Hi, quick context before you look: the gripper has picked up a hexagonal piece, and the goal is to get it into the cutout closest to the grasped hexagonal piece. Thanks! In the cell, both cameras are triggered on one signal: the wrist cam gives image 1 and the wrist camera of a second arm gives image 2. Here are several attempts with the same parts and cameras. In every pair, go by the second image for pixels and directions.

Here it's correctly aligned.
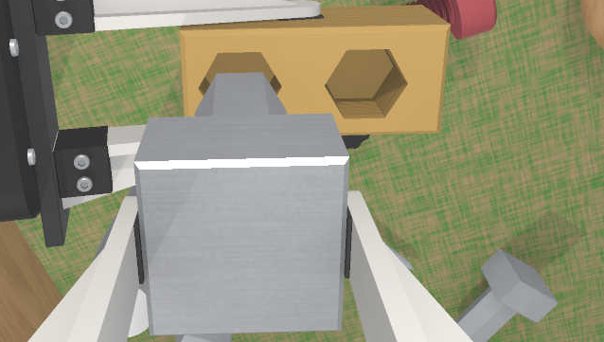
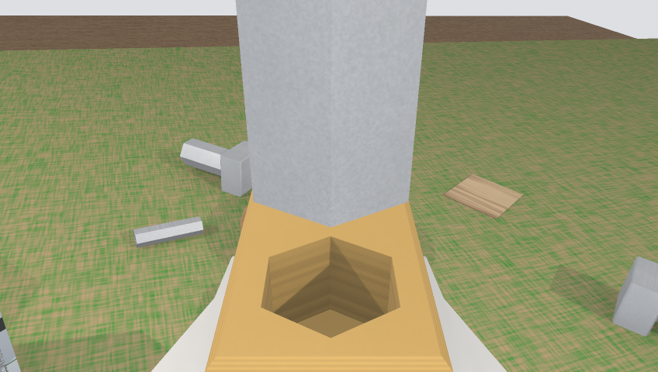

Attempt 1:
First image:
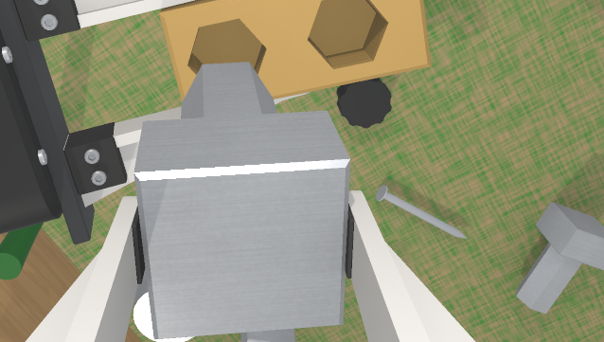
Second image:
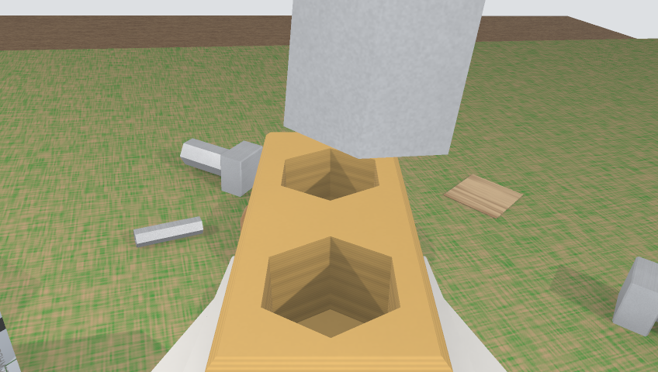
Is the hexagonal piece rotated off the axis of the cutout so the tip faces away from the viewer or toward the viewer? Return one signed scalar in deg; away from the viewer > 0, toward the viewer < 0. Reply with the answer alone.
-3

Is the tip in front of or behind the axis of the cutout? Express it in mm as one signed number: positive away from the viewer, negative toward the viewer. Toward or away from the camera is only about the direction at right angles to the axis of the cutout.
-0.1
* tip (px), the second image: [369, 124]
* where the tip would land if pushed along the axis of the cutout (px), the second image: [362, 282]
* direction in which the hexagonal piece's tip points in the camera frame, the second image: [-0.11, 0.88, 0.46]

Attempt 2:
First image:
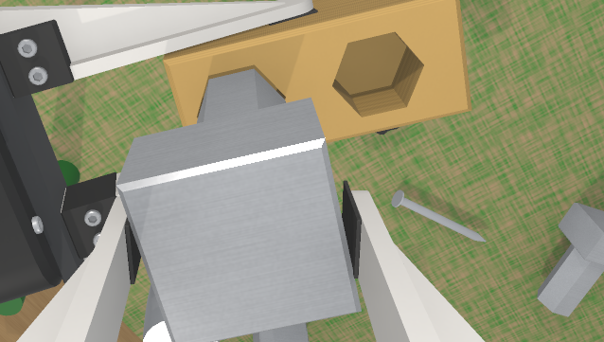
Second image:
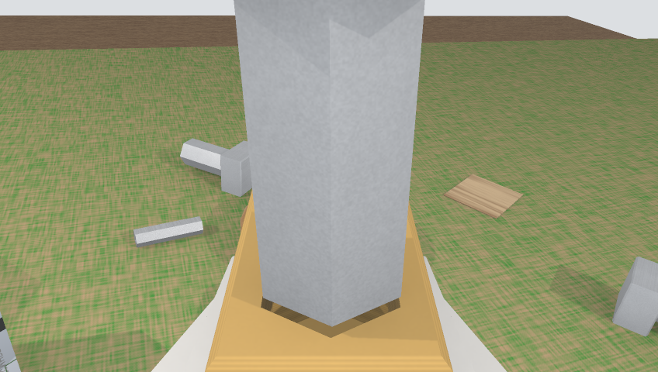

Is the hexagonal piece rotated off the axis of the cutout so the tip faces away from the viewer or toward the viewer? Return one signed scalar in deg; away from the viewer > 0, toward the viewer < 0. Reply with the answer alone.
0

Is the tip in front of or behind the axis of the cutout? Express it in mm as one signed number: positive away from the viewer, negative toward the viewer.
-0.1
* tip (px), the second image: [331, 271]
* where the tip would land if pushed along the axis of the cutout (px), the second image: [331, 280]
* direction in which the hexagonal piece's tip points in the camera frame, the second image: [0.01, 0.87, 0.50]
